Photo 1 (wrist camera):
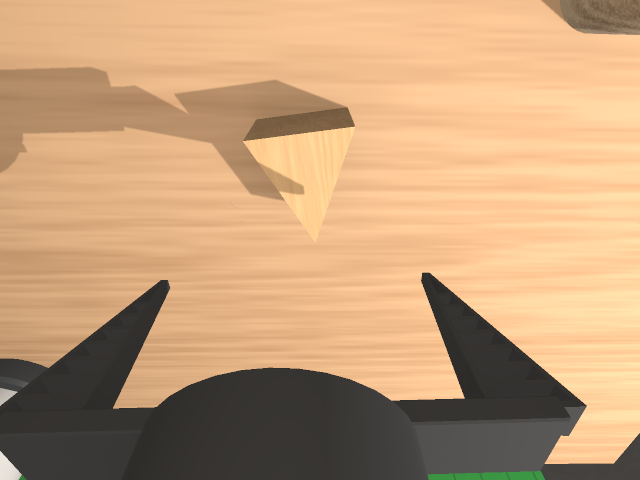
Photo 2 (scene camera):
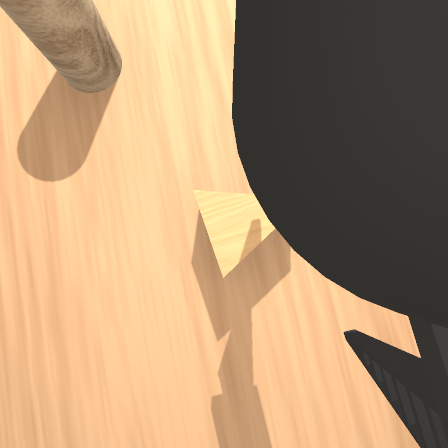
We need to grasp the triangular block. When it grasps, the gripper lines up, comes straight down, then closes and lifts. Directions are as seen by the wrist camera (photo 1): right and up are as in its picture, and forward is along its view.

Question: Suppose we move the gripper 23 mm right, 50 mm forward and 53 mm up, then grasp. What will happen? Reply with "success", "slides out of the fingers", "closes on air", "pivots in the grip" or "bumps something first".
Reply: success
